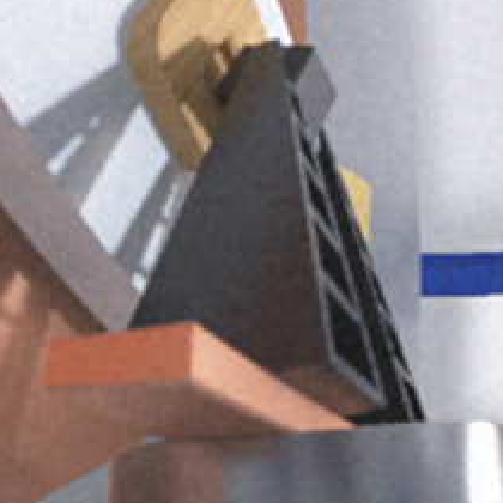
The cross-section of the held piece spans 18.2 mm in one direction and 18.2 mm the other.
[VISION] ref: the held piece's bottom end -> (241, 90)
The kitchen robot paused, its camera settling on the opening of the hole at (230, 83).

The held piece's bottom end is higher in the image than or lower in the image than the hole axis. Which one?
lower

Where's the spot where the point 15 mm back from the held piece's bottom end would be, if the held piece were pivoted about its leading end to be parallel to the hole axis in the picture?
(292, 86)

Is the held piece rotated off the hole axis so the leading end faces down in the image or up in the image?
up

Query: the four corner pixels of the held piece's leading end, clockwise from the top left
(242, 47), (267, 88), (240, 133), (212, 93)

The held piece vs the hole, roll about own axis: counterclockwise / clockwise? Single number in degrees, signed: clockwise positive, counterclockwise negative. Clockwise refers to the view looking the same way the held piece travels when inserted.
-11

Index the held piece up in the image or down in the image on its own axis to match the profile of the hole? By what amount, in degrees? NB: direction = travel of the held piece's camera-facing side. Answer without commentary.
up, 11°

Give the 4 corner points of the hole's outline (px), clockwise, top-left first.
(230, 36), (252, 90), (230, 132), (204, 76)

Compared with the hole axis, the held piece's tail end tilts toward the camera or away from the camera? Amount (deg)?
toward, 11°

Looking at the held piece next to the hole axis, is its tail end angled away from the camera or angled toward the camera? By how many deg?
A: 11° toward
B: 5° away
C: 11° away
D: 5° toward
A

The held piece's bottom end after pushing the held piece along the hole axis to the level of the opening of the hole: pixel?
(233, 91)

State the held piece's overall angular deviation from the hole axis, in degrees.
13°
